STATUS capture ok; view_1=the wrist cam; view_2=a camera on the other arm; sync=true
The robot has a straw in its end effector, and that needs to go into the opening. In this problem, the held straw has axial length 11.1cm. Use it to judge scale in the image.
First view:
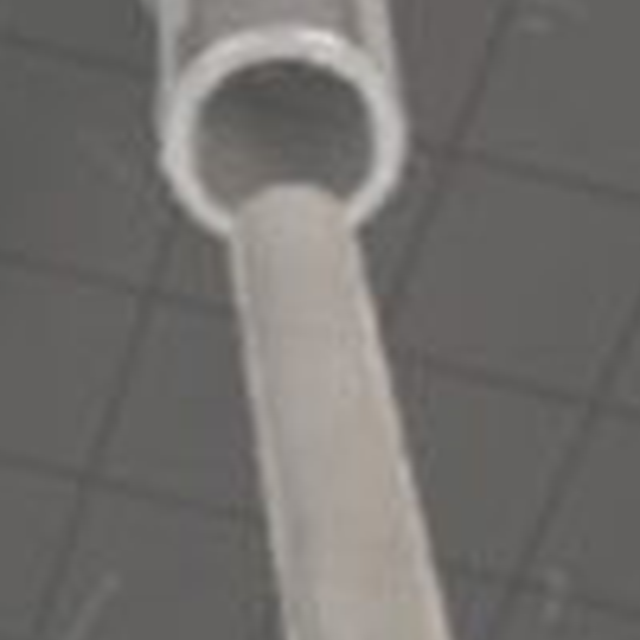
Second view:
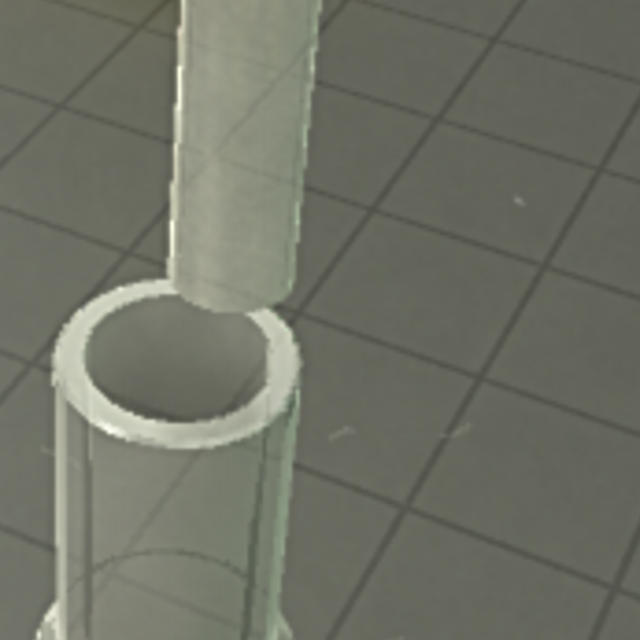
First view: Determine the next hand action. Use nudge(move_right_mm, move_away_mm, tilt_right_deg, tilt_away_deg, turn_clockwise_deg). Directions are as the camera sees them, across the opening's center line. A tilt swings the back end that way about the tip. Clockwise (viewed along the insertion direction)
nudge(0.0, -3.5, -3, 0, 0)

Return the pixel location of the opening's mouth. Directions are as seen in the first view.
[282, 143]

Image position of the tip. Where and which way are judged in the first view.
[291, 239]

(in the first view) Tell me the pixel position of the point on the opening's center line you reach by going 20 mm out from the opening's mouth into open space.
[293, 280]

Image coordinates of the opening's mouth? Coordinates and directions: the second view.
[178, 355]

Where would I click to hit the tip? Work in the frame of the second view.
[231, 274]

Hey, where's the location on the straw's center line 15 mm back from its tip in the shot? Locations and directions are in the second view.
[243, 97]

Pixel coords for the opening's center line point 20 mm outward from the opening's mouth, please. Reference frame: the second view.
[188, 140]

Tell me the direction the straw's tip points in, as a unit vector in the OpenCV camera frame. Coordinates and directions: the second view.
[-0.05, 0.82, 0.58]

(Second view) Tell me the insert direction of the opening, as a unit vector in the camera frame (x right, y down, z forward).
[-0.04, 0.78, 0.62]

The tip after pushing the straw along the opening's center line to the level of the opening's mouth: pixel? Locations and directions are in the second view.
[225, 359]

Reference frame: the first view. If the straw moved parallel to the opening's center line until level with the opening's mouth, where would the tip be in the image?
[286, 184]
